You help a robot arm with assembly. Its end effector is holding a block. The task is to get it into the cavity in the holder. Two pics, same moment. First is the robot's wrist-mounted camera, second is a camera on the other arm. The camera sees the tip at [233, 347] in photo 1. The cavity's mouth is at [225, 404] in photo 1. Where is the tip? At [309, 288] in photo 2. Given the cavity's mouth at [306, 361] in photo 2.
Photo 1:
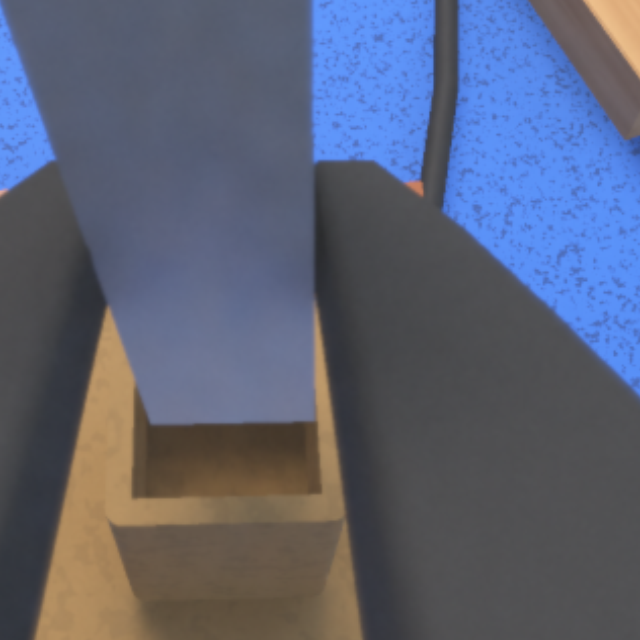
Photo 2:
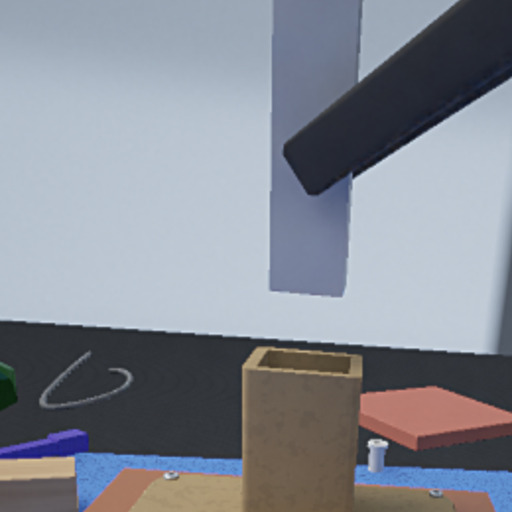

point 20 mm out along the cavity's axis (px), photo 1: [223, 342]
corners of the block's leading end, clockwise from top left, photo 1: [157, 277], [309, 273], [315, 422], [151, 425]
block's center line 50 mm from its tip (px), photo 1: [193, 96]
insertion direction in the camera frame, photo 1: [0.00, 0.55, 0.84]
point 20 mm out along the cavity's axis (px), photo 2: [309, 283]
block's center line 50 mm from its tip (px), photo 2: [317, 62]
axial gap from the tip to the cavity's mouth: 18.5 mm
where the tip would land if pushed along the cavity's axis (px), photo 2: [306, 360]
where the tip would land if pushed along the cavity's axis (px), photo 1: [233, 404]
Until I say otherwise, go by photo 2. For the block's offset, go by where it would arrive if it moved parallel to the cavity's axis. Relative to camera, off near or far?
Far
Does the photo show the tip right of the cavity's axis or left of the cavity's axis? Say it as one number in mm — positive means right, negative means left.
0.1
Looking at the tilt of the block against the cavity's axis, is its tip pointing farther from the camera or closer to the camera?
farther
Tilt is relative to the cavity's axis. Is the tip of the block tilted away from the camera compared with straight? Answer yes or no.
yes
